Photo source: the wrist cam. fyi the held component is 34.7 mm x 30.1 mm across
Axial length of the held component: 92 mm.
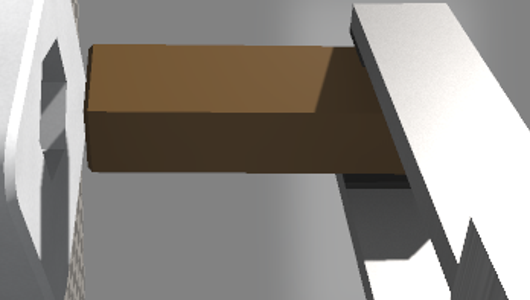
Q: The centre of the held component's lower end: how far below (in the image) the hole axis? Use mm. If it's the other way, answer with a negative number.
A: -0.8

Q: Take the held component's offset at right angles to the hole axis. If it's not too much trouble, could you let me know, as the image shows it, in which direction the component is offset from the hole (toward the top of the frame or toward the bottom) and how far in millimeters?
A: Toward the top of the frame, 0.8 mm

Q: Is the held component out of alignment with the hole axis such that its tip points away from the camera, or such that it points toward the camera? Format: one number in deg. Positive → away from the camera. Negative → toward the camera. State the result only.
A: -1

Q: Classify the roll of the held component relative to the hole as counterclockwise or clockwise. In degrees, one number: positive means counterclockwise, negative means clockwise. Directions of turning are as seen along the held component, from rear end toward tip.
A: -19

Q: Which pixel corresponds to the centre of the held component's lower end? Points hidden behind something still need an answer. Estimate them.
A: [92, 105]

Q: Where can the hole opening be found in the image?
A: [54, 108]

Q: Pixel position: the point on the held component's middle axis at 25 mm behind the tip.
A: [194, 106]

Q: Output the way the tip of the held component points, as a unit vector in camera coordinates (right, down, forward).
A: [-1.00, -0.01, -0.03]

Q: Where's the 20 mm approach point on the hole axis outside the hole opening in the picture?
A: [137, 108]

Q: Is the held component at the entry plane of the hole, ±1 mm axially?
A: no

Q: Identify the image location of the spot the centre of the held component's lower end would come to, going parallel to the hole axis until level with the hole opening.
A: [56, 105]
